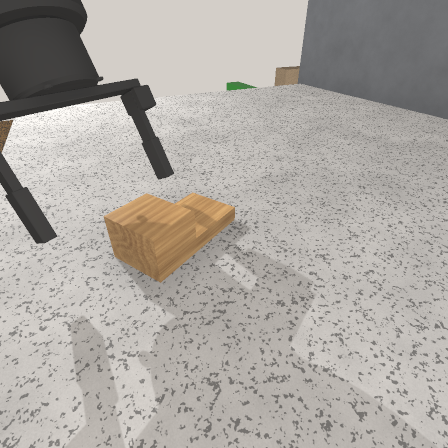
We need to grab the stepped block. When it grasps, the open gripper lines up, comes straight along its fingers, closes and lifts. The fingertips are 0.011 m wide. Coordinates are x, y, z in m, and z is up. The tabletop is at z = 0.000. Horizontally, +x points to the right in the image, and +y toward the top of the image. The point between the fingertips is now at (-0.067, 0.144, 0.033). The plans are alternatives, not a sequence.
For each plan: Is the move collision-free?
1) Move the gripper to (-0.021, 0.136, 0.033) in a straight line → Yes
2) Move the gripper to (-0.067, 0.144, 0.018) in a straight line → Yes
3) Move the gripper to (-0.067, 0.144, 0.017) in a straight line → Yes
